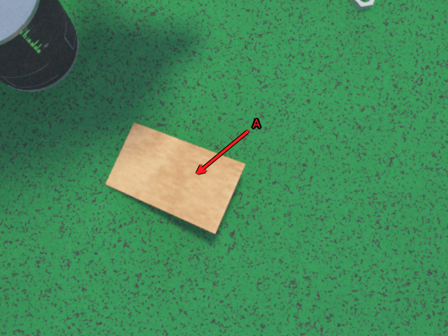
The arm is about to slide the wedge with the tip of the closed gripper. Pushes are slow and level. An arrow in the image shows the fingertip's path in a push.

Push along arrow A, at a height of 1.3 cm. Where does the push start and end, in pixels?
From (247, 131) to (197, 172)

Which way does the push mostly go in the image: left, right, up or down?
left

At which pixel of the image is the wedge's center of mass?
(188, 182)

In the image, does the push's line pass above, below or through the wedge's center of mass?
Through it

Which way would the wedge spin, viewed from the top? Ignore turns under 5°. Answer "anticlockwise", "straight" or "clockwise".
straight
